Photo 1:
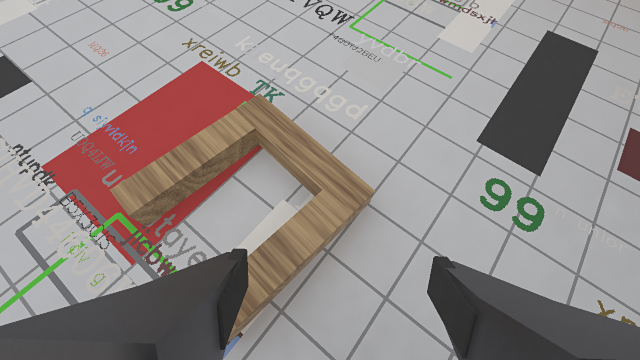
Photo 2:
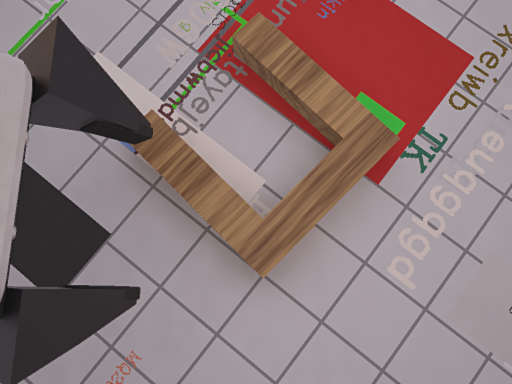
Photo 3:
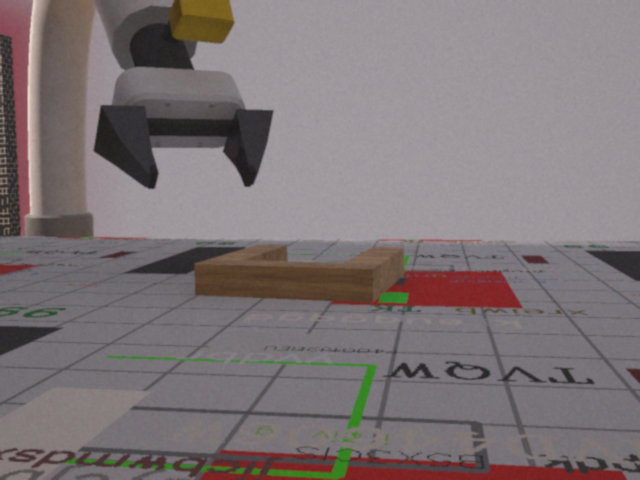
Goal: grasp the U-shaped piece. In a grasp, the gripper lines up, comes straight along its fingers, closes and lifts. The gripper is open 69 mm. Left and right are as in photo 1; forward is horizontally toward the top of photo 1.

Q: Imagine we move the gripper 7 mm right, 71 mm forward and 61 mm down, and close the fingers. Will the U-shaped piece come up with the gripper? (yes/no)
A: yes

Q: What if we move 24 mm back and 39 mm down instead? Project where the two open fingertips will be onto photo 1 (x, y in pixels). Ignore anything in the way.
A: (258, 337) and (407, 343)

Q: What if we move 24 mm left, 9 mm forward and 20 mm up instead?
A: (166, 226) and (375, 235)

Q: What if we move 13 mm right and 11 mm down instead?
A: (285, 272) and (450, 279)

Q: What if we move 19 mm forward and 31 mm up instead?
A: (235, 187) and (456, 196)

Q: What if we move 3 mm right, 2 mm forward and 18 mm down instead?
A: (263, 271) and (420, 277)

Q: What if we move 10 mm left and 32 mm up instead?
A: (187, 245) and (437, 255)

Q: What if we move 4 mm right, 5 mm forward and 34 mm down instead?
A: (271, 269) and (409, 275)

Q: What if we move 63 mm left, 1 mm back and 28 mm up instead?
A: (3, 250) and (247, 259)
